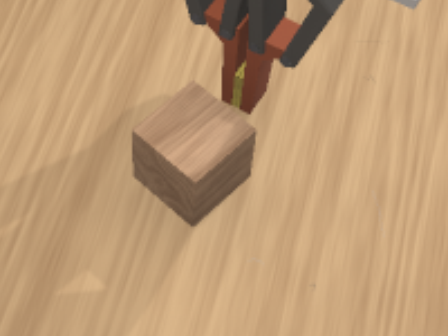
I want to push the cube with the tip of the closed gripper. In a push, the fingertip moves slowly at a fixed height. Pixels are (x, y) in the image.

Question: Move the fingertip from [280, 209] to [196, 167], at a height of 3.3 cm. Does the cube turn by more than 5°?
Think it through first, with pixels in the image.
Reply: In the image, it goes mostly left.
The center of mass is at [192, 153]. Projected to the push's height, it's at [193, 135].
The push's line passes below the center of mass.
Pushing left, below the center of mass, turns it clockwise.
Answer: Yes.
